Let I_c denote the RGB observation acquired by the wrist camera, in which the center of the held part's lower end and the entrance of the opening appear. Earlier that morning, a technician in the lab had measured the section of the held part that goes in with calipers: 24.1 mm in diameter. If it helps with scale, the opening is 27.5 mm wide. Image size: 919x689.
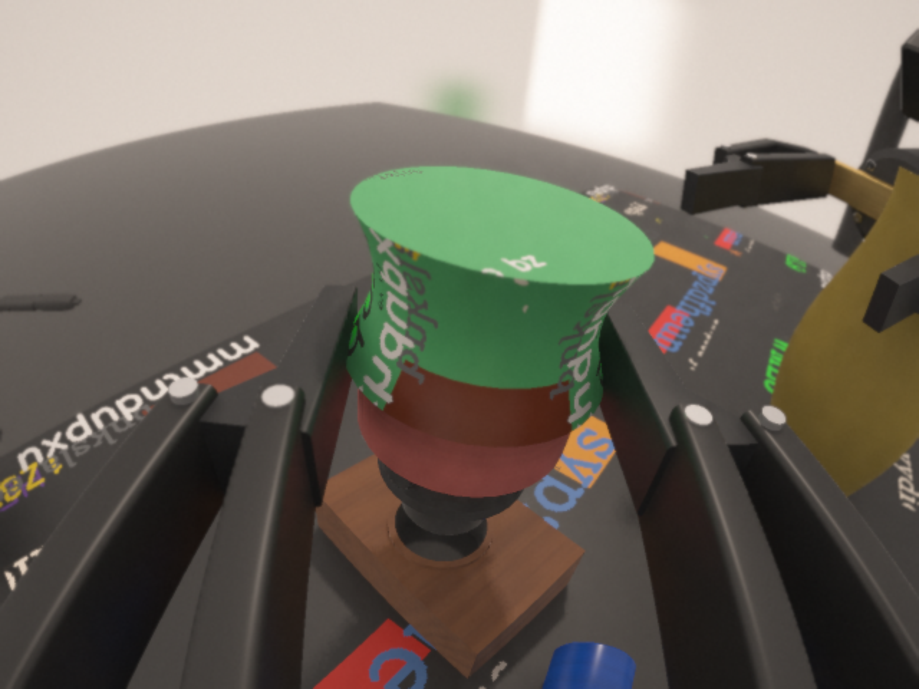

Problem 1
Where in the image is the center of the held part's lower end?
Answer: (444, 500)
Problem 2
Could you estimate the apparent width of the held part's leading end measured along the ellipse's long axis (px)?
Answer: 85 px
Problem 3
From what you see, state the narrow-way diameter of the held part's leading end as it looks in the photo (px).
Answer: 65 px
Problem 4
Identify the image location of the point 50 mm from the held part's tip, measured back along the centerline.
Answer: (477, 350)
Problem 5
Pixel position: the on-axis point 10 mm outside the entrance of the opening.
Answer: (444, 501)
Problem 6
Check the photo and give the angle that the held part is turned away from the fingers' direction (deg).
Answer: 89.2 deg
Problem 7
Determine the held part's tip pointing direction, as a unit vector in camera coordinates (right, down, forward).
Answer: [-0.15, 0.82, 0.56]
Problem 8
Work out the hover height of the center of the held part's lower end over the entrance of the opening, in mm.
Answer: 14.8 mm
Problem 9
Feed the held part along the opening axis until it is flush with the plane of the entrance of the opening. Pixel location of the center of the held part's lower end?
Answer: (440, 531)
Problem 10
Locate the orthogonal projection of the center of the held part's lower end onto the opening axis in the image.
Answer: (445, 491)
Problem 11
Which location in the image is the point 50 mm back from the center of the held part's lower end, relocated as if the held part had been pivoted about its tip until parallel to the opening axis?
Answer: (466, 348)
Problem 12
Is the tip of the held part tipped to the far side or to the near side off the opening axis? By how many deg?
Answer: far side, 0.2 deg
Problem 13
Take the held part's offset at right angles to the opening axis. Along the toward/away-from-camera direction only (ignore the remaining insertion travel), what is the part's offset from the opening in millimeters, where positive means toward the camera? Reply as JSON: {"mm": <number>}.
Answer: {"mm": 3.3}
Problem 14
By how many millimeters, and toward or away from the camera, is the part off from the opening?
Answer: 3.3 mm toward the camera.
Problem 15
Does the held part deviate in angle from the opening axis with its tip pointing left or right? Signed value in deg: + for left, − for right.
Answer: 2.5
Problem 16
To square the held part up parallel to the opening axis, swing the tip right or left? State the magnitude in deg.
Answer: right, 2.5 deg
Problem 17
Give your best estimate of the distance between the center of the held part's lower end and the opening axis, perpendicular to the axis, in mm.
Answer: 3.3 mm
